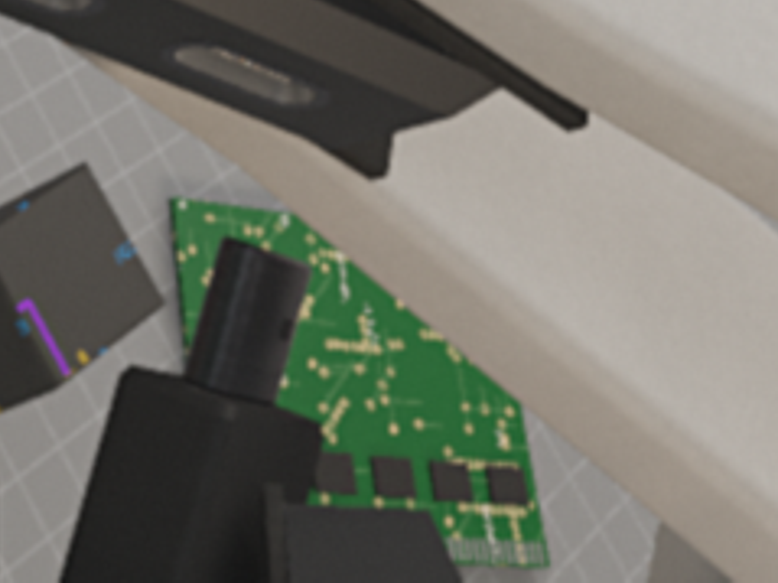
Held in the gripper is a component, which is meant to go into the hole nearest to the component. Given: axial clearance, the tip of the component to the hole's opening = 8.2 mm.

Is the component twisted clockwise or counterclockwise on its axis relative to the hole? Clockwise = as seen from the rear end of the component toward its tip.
clockwise

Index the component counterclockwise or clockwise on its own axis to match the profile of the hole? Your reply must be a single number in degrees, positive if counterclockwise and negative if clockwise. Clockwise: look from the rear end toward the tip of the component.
27.8

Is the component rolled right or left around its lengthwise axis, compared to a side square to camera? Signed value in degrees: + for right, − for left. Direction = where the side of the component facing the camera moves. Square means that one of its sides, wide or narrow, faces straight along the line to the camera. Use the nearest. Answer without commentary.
-22.5

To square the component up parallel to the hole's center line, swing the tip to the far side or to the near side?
far side

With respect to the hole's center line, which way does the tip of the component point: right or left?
right

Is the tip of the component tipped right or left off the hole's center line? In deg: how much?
12.7° right

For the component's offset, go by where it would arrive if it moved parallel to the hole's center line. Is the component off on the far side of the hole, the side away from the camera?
Yes

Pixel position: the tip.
(268, 249)

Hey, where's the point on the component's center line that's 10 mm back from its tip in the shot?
(210, 457)

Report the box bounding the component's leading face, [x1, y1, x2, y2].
[222, 233, 313, 265]

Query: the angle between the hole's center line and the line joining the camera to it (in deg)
69.6

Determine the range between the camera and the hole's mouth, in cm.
12.4 cm

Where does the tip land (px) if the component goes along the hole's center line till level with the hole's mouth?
(278, 88)

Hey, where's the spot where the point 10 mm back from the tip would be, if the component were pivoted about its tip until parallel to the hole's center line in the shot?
(256, 464)

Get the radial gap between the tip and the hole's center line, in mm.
2.1
